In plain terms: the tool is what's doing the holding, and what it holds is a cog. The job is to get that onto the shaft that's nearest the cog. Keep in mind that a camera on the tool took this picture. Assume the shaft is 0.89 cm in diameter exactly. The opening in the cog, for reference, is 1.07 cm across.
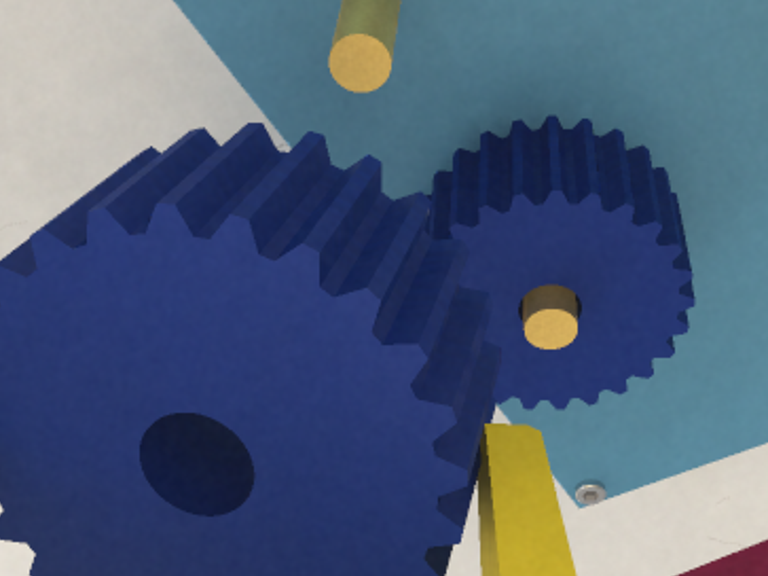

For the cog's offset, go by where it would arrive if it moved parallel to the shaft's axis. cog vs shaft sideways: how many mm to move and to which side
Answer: 3.5 mm, right
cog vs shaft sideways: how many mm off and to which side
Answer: 3.5 mm, left
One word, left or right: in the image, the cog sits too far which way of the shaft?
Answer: left
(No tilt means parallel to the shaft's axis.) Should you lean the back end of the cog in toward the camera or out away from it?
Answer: away
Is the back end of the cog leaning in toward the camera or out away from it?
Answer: toward
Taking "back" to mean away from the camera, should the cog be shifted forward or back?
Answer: forward
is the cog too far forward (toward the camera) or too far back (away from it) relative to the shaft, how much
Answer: too far back, 2.1 mm
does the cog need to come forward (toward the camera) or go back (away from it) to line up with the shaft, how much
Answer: forward, 2.1 mm
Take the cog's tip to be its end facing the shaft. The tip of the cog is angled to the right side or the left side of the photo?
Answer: It is angled to the right side.
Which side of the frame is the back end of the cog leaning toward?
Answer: Left
